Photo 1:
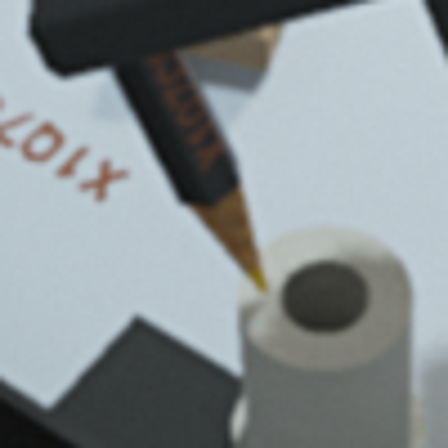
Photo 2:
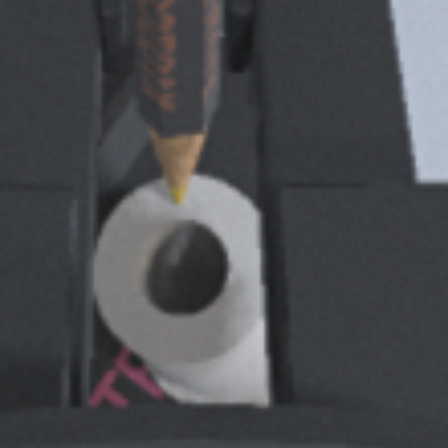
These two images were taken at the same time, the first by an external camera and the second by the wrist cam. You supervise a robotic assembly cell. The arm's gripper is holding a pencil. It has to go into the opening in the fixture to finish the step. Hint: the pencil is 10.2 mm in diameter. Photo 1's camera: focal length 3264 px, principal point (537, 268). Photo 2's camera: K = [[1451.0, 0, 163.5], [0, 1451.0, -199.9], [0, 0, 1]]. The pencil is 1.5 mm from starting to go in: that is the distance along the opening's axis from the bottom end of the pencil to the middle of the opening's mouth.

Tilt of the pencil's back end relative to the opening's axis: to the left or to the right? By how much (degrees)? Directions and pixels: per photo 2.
Right, 10°
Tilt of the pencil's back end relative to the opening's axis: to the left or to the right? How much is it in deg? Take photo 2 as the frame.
Right, 10°
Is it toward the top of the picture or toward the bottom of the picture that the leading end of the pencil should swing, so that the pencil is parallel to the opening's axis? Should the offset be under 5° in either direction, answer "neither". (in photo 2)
Up
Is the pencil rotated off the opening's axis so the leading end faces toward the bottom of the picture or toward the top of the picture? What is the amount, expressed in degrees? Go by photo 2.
Down, 19°
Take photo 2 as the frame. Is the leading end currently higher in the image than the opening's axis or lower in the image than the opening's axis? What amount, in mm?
Higher, 8.2 mm
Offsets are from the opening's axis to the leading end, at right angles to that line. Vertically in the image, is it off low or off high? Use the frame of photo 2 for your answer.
High
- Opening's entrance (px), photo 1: (325, 296)
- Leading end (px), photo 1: (264, 291)
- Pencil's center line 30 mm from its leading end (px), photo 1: (184, 134)
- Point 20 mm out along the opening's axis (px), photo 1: (322, 209)
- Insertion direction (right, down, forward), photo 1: [-0.03, 0.58, 0.82]
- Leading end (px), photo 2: (178, 201)
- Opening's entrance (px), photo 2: (182, 267)
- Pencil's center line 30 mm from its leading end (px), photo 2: (177, 61)
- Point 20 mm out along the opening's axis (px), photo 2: (151, 233)
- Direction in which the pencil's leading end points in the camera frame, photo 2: [0.01, 0.74, 0.67]
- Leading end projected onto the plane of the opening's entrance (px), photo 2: (180, 204)
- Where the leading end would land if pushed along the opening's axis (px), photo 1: (264, 298)
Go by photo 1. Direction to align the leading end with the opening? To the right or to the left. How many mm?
Right, 8.2 mm
